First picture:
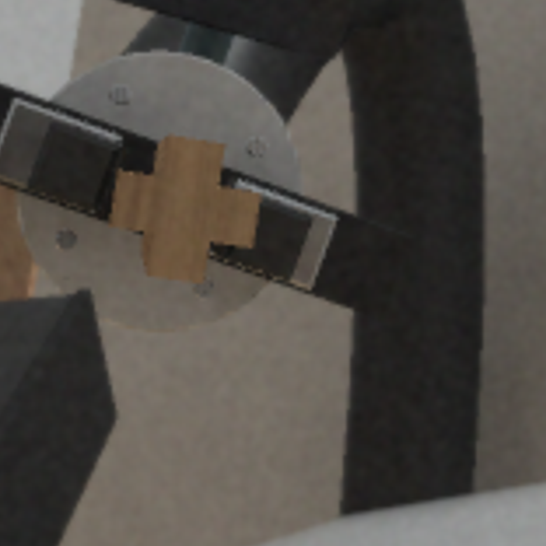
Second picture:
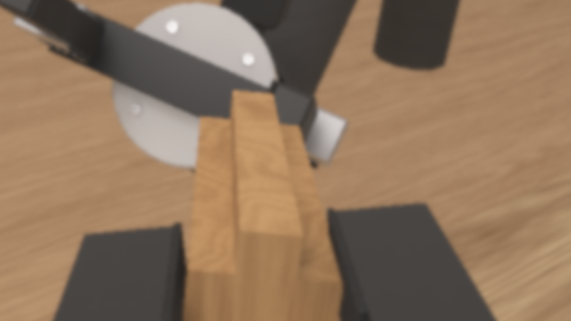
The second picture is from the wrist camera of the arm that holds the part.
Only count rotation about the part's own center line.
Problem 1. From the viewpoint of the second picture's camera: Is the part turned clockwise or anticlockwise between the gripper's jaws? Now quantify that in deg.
Clockwise, 11 degrees

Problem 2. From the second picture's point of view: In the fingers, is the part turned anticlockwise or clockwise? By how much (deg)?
Clockwise, 11 degrees

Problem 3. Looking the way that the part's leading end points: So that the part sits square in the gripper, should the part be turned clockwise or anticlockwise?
Anticlockwise

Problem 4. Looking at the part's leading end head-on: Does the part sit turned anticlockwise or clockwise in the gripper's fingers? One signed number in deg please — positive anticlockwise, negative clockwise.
11
